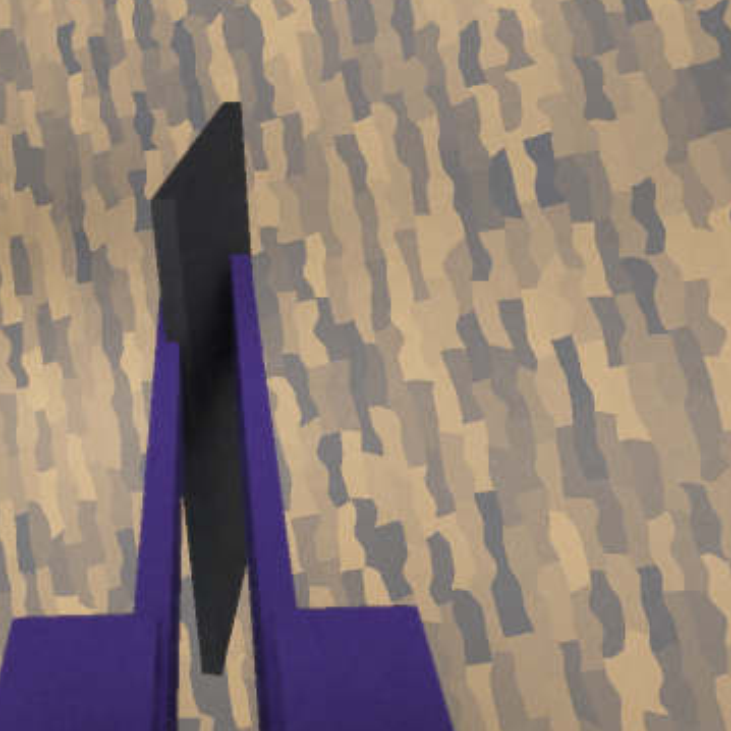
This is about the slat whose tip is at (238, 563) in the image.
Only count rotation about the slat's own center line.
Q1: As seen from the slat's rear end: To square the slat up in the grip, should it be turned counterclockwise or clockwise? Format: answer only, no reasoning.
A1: Counterclockwise
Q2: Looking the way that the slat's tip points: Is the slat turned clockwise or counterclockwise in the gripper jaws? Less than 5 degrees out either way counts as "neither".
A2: Clockwise
